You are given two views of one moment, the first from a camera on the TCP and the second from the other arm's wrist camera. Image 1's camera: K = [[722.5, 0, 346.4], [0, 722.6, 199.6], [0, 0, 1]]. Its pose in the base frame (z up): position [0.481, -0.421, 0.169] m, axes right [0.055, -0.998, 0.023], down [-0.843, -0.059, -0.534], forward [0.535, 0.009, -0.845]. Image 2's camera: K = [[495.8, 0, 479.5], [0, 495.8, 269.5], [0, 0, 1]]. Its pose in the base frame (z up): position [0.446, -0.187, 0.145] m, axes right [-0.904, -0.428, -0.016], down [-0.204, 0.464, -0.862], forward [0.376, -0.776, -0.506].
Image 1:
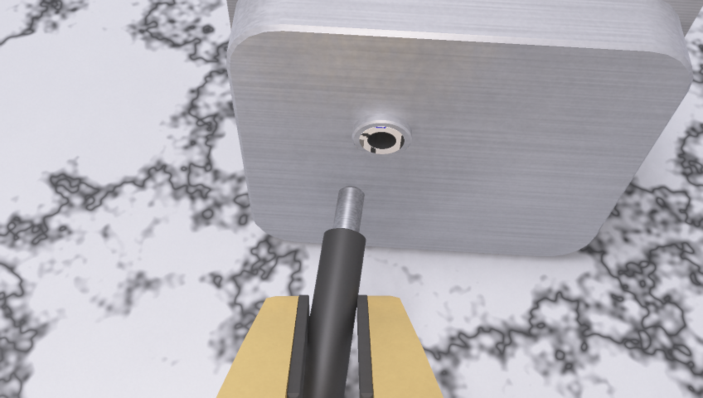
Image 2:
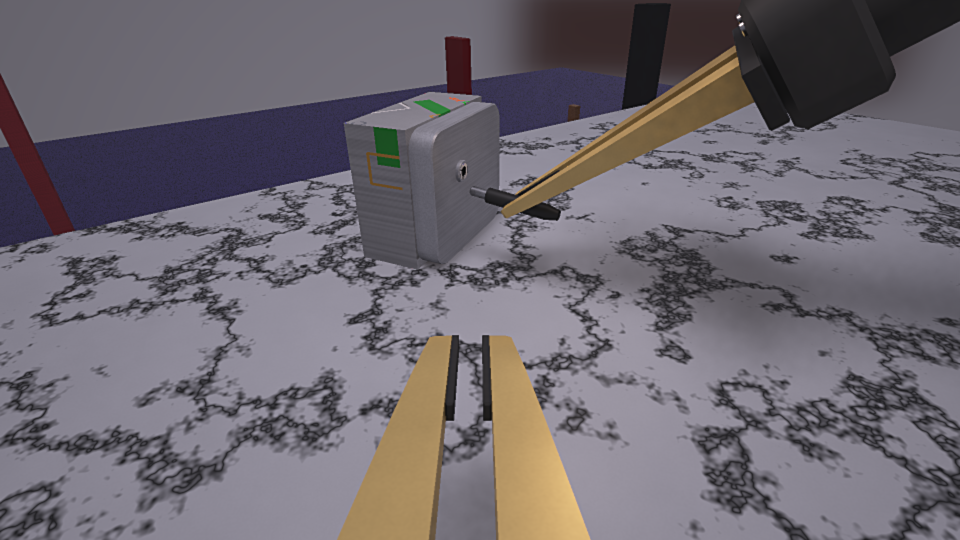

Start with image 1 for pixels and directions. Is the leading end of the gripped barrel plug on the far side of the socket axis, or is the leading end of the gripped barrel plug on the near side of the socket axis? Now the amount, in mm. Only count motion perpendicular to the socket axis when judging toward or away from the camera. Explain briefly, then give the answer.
Image 1: tip at (352, 190), socket at (381, 140)
Image 2: tip at (471, 190), socket at (463, 171)
Let g be the gap along the axis, d the offset away from image 1's camera, and s the offset to the right in image 1
s ≈ -5.6 mm
In image 1 it looks 10.6 mm out along the axis: 0.8 g + 0.6 d + 0.01 s = 10.6
In image 2 it looks 9.7 mm across the axis (down is positive): 0.92 d - 0.38 s = 9.7
Solving: g = 7.1 mm, d = 8.2 mm
Answer: 8.2 mm to the far side

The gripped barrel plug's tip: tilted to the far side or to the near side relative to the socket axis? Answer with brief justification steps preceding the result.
If it were straight, the gripped barrel plug would be seen about 57° from end-on
It's seen about 62° from end-on
Its back end leans 62 - 57 = 5° to the far side, so its tip points to the near side
Answer: Near side

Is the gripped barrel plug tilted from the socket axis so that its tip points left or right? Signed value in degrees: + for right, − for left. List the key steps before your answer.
Tip at (352, 190)
30 mm back along its center line: (330, 327)
If it were straight, that would be at (344, 324)
The difference has a component of 13.4 px left
At about 5.31 px/mm, that's 13.4 / 5.31 = 2.5 mm
Its back end leans asin(2.5 / 30) = 5° that way, so its tip points right
Answer: 5
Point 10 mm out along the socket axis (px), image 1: (380, 181)
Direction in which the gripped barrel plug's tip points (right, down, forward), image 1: [0.14, -0.88, 0.46]
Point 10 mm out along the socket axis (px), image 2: (479, 173)
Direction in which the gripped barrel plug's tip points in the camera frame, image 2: [-0.86, -0.31, 0.40]
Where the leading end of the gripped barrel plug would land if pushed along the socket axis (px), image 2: (459, 188)
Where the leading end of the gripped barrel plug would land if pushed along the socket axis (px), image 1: (353, 162)

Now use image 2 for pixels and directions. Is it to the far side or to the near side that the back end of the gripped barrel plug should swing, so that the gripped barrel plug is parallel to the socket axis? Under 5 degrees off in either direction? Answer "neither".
neither

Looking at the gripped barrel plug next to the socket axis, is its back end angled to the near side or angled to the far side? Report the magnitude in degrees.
3 degrees to the near side

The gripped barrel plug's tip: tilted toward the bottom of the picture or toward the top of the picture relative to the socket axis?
Up

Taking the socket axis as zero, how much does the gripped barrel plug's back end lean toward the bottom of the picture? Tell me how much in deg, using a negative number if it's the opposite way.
6
